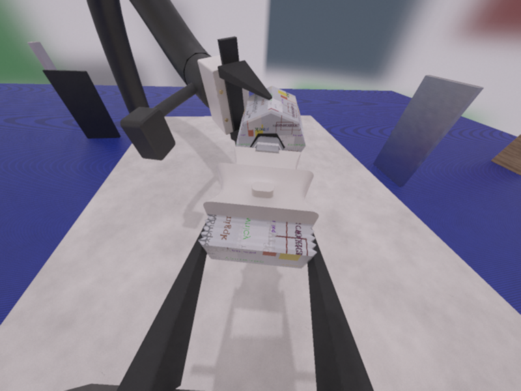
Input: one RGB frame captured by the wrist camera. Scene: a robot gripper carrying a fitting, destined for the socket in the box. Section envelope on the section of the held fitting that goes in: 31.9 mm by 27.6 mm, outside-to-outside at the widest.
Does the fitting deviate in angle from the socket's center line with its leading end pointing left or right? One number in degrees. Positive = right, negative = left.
2

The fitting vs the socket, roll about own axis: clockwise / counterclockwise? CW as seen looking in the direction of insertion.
Clockwise

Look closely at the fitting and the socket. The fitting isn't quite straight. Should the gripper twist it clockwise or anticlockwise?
anticlockwise

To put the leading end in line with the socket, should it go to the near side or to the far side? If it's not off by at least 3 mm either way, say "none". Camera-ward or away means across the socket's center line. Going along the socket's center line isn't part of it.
Far side

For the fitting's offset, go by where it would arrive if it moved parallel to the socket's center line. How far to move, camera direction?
8.8 mm away from the camera.
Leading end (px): (267, 148)
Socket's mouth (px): (267, 147)
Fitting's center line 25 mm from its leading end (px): (265, 168)
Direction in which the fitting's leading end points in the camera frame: [0.09, -0.79, 0.60]
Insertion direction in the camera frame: [0.06, -0.79, 0.61]
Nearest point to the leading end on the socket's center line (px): (266, 156)
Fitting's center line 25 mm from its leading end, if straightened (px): (266, 168)
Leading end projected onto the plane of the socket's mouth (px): (268, 138)
